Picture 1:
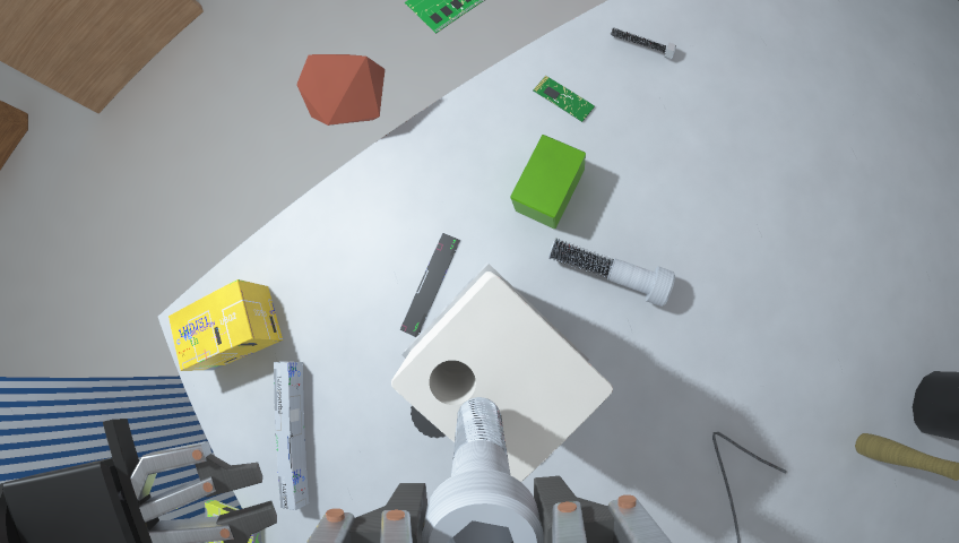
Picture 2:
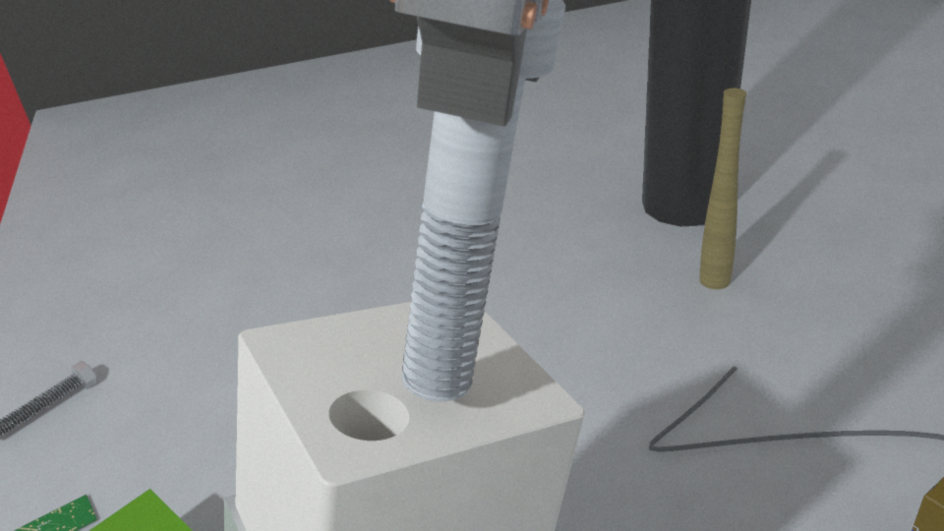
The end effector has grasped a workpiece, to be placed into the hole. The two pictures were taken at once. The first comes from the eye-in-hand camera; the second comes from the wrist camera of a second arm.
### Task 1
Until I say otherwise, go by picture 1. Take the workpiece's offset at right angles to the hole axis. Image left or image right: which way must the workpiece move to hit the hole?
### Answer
Image left

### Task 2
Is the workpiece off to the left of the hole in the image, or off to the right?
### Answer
It's off to the right.

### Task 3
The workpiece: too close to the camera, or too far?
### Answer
Too far

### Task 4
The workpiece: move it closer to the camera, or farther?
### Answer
Closer
